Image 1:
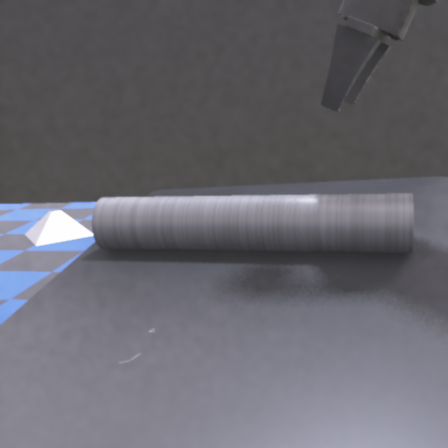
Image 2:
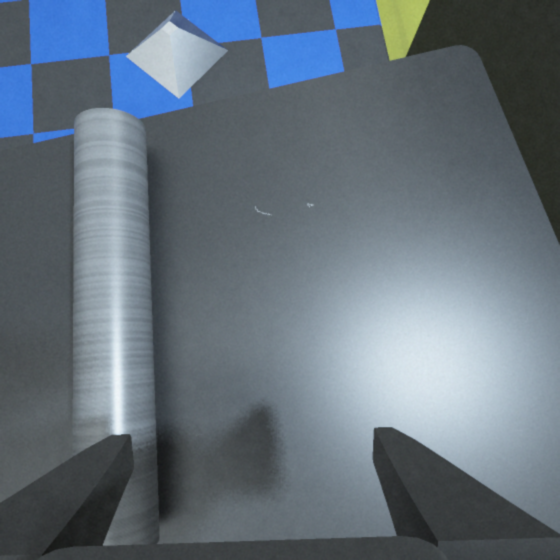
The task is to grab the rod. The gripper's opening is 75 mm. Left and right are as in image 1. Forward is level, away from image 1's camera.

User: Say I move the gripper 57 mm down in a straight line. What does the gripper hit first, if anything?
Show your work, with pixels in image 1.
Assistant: Path of the gripper's tip: (338, 105) to (339, 183)
Height above the table: 88 mm to 31 mm
Nothing is in the way.
Answer: Nothing
